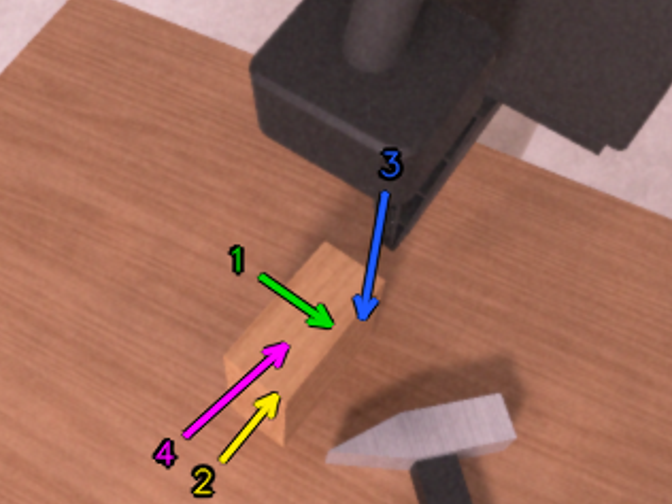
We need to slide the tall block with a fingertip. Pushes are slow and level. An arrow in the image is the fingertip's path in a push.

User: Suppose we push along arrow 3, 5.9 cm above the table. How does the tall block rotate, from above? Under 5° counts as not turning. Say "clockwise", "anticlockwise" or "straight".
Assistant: clockwise
